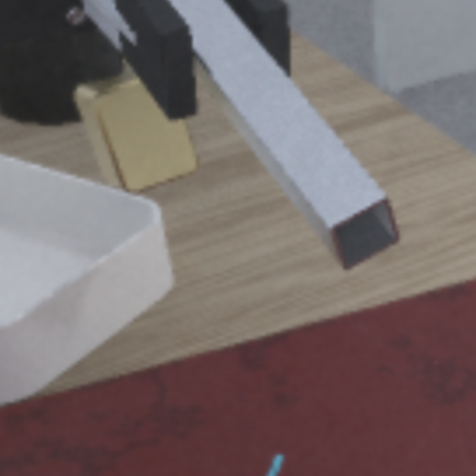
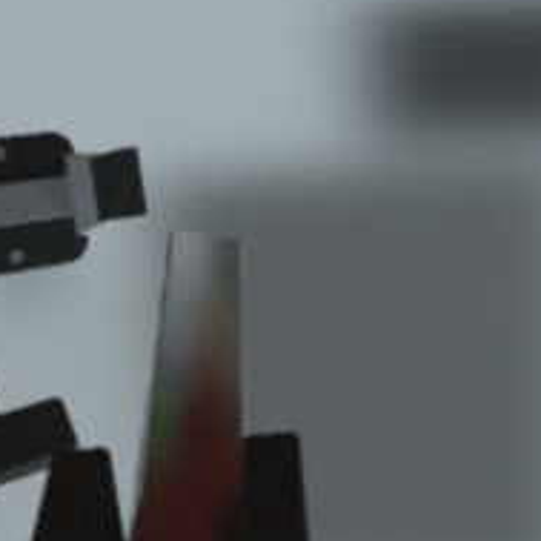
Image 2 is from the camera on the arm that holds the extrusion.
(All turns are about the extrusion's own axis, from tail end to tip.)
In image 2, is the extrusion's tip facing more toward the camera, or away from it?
Away
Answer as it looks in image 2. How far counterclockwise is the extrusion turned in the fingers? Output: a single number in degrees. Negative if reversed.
-16
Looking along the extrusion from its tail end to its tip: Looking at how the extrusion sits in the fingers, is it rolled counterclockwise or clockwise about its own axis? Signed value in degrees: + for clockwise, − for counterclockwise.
16
